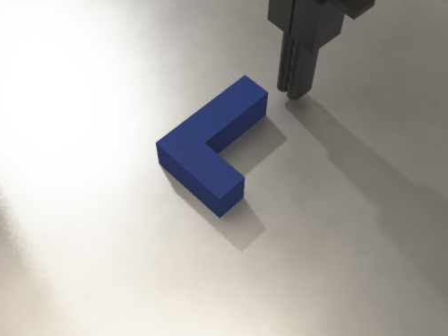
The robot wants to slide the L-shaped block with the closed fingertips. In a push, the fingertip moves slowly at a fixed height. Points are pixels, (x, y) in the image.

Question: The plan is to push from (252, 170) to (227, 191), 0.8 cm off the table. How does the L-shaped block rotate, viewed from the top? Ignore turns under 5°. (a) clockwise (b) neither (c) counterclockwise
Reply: a
